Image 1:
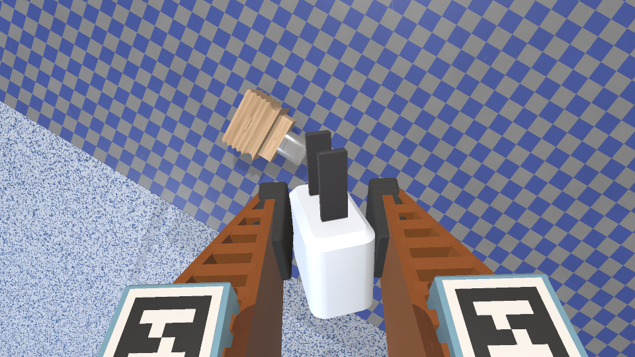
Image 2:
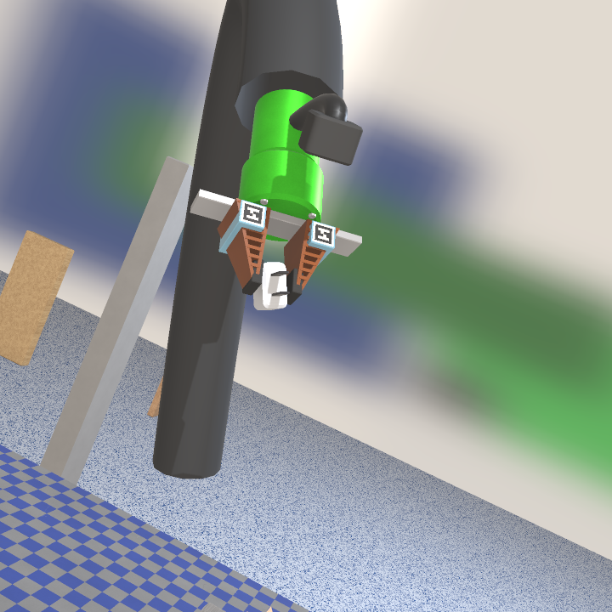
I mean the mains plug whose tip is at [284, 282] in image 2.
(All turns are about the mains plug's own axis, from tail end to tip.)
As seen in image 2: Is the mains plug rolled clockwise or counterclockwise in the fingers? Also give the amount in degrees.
Counterclockwise, 14 deg
